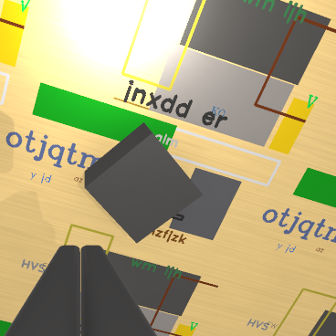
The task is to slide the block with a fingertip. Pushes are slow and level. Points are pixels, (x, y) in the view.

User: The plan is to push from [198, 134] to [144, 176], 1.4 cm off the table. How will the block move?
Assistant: It slides along with almost no turn.
